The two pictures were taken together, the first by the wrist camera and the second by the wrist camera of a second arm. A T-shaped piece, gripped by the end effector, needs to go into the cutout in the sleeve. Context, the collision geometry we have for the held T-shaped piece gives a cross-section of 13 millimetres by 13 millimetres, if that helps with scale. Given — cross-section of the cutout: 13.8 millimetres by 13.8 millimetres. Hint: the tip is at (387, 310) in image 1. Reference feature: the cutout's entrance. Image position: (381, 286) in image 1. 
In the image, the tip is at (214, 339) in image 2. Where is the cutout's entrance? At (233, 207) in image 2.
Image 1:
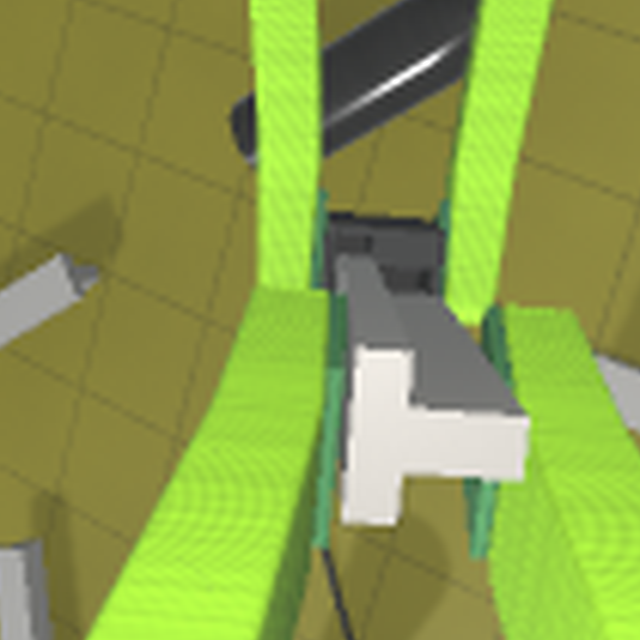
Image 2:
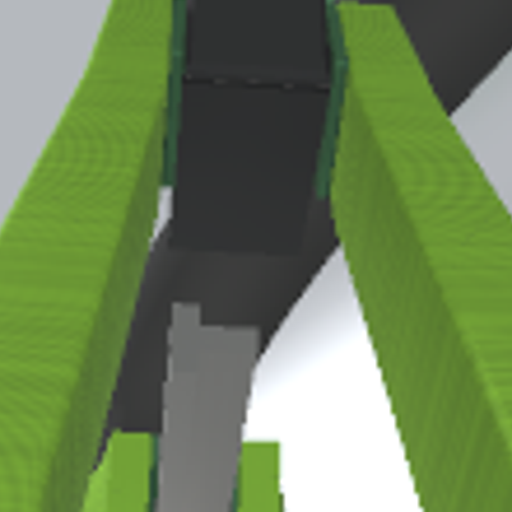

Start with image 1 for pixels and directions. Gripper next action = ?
It's lined up and straight, so push it straight in.
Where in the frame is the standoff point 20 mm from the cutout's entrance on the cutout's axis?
(386, 300)
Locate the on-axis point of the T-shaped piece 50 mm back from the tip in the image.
(409, 368)
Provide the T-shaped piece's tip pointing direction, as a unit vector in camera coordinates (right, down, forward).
[-0.01, -0.09, 1.00]
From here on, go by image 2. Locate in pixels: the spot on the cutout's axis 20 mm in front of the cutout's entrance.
(221, 300)
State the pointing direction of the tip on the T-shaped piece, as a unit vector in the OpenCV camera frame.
[0.05, -0.79, -0.61]
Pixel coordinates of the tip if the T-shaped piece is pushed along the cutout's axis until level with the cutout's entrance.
(232, 205)
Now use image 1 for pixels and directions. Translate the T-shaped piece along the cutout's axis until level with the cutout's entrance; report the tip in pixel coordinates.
(380, 287)
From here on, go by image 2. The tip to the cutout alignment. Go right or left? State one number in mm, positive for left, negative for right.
-0.2
